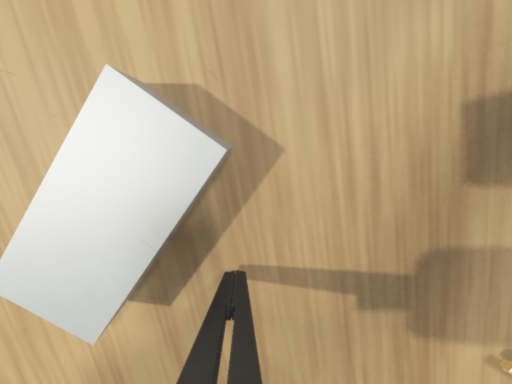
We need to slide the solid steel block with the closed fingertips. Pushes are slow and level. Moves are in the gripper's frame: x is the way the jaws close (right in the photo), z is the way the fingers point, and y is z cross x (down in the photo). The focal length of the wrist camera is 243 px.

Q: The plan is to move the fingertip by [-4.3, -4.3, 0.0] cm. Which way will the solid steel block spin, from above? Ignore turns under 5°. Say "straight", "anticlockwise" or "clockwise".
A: anticlockwise

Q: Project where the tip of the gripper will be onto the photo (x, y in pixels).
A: [142, 195]

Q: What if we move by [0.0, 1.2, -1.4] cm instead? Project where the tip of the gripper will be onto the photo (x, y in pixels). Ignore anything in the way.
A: [234, 315]
